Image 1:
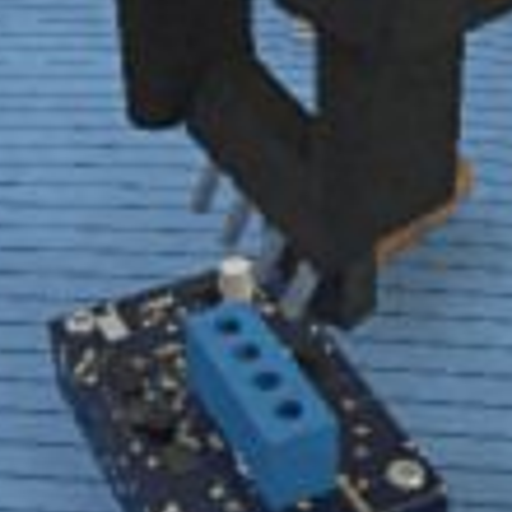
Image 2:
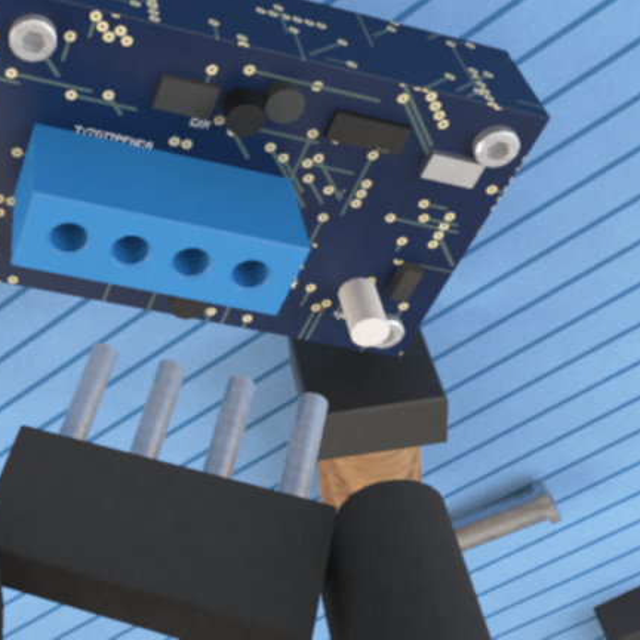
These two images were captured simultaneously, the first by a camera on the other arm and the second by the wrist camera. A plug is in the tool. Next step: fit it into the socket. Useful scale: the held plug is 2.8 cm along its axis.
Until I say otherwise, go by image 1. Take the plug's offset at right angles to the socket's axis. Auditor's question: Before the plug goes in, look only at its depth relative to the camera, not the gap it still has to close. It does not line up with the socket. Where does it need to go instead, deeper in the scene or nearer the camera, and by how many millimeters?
Nearer the camera, 3.6 mm
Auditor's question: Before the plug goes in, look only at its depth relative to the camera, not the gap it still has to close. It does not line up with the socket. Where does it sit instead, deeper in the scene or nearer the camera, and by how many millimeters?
Deeper in the scene, 3.6 mm
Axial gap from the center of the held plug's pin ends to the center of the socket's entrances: 19.1 mm
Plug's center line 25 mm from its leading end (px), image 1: (294, 143)
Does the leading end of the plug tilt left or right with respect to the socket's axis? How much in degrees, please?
Left, 19 deg
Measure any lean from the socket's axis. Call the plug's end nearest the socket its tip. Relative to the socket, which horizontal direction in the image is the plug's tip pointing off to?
Left
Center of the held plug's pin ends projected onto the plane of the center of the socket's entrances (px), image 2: (189, 265)
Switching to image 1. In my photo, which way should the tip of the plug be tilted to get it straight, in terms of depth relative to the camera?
Toward the camera
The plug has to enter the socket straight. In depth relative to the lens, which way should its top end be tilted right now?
Away from the lens
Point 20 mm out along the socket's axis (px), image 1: (251, 266)
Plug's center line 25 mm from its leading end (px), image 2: (145, 580)
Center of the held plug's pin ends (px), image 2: (206, 376)
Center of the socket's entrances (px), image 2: (161, 258)
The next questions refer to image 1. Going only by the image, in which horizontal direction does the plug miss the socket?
Leftward
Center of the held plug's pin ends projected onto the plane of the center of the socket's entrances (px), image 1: (248, 351)
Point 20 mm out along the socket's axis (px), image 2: (175, 375)
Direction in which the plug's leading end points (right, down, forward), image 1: [-0.36, 0.54, 0.76]
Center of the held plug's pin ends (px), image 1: (243, 258)
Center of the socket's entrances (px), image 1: (257, 364)
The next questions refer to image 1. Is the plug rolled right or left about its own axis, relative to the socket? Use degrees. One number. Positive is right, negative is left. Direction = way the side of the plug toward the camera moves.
+17
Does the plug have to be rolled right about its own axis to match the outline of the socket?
No
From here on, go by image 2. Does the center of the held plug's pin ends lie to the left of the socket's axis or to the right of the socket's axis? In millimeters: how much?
Right, 3.4 mm
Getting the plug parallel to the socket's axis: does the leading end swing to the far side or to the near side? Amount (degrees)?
Far side, 7 deg
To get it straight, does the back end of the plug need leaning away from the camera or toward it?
Toward the camera
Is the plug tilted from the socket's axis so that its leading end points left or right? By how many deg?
Right, 21 deg
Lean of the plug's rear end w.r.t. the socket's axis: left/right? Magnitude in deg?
Left, 21 deg
